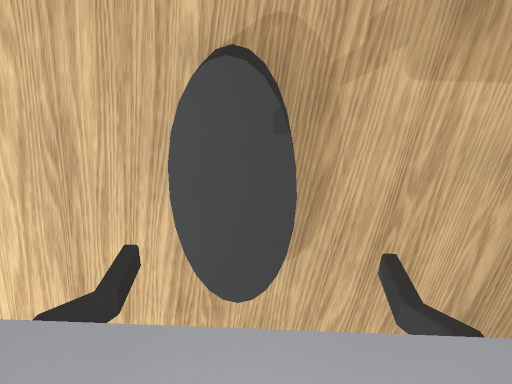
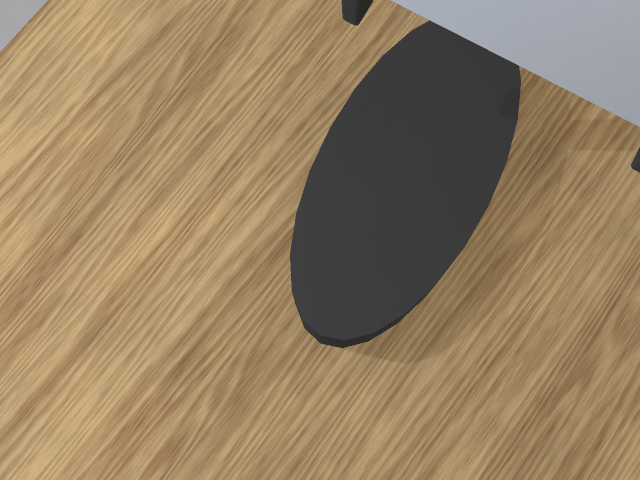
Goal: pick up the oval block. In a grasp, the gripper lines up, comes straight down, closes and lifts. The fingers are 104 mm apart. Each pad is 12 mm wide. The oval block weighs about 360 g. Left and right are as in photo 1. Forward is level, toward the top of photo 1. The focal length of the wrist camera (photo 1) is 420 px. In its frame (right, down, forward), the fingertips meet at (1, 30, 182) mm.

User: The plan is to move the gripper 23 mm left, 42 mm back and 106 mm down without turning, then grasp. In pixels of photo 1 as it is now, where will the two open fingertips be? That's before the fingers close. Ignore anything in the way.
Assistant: (156, 214) and (304, 219)

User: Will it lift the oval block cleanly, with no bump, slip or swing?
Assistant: Yes.

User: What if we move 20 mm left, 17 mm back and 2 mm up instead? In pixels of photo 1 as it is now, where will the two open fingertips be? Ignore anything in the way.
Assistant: (100, 288) and (331, 296)

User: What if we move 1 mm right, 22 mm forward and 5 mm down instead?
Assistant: (138, 207) and (386, 216)

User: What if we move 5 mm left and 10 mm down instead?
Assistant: (136, 242) and (364, 250)

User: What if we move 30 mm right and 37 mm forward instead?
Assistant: (202, 181) and (468, 190)
